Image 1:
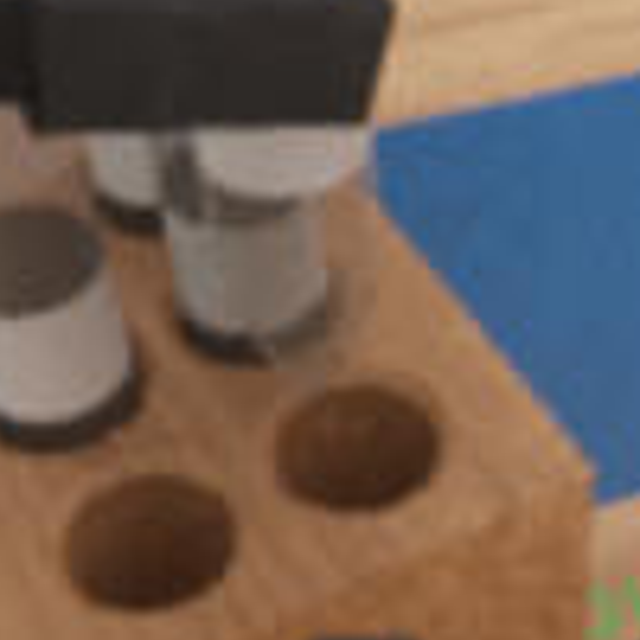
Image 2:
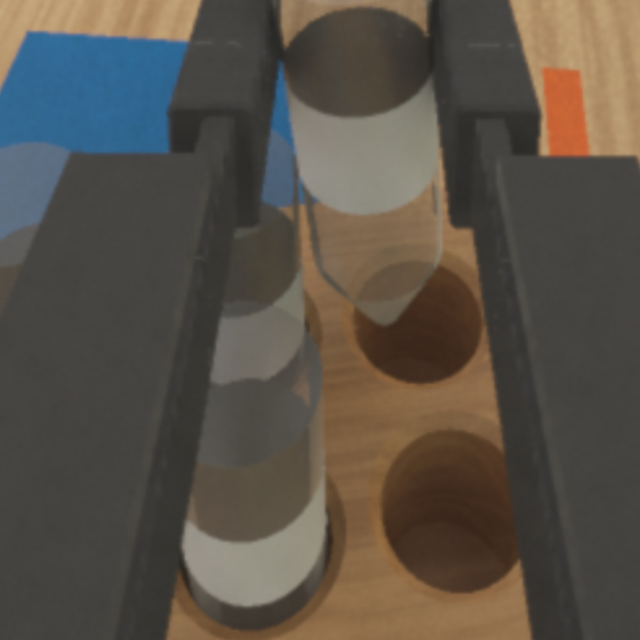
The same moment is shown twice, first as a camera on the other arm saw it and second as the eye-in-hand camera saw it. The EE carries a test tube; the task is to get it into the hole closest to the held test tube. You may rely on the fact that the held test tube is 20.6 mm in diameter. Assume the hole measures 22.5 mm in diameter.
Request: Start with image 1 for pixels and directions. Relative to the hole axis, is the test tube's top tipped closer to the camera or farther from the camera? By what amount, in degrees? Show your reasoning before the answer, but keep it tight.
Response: Lower end at (312, 382)
30 mm back along its center line: (291, 203)
If it were straight, that would be at (291, 218)
The difference has a component of 14.9 px farther from the camera
At about 5.67 px/mm, that's 14.9 / 5.67 = 2.6 mm
Its top leans asin(2.6 / 30) = 5° that way, so its lower end points closer to the camera
Answer: 5° farther
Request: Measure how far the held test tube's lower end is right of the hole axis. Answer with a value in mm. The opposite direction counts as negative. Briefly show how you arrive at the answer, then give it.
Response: Lower end at (312, 382), hole at (354, 438)
Gap along the axis ≈ 6.4 mm
Pushed straight in, it lands at (316, 414)
Its miss has a component of 35.2 px left
Scale that way ≈ 7.5 px/mm
Offset = 35.2 / 7.5 = 4.7 mm
Answer: -4.7
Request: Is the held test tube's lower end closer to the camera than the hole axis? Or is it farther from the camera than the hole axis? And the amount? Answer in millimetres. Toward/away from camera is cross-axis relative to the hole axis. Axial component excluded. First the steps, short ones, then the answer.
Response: Image 1: lower end at (312, 382), hole at (354, 438)
Image 2: lower end at (384, 310), hole at (417, 312)
Let g be the gap along the axis, d the offset away from image 1's camera, and s the offset to the right in image 1
s ≈ -4.7 mm
In image 1 it looks 7.9 mm out along the axis: 0.64 g + 0.77 d + 0.01 s = 7.9
In image 2 it looks -5.5 mm across the axis (right is positive): -0.99 d + 0.14 s = -5.5
Solving: g = 6.5 mm, d = 4.9 mm
Answer: 4.9 mm farther
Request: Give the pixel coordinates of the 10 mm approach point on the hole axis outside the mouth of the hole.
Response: (349, 388)
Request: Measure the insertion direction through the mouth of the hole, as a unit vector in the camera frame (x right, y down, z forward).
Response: [-0.01, 0.66, 0.75]
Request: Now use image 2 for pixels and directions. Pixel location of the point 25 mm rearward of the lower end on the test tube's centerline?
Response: (374, 215)
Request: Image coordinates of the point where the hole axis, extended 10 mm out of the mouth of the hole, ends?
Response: (420, 279)
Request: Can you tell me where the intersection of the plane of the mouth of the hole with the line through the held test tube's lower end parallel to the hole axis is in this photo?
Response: (383, 331)
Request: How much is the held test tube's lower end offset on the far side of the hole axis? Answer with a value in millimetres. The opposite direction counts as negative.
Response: -3.8
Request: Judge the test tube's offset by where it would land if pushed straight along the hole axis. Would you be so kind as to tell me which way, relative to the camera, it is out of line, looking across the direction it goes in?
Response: Toward the camera
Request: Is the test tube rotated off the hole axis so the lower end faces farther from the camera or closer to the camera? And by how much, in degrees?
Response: 1° closer
